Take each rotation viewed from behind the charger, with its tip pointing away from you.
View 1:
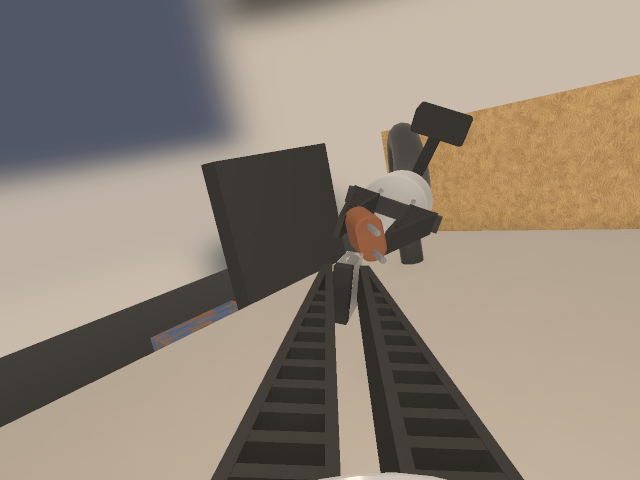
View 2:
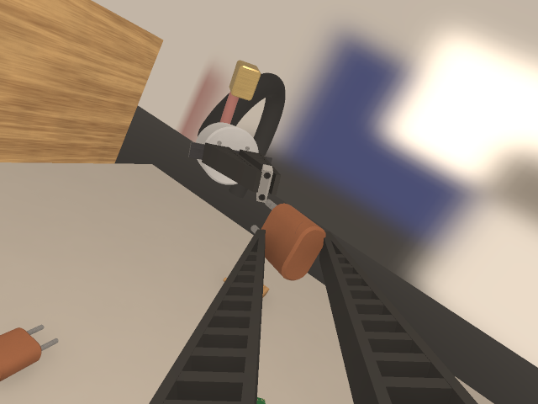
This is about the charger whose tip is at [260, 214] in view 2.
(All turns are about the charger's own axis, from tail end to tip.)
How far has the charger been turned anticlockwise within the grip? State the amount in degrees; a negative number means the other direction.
-32
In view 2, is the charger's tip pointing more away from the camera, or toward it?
Away
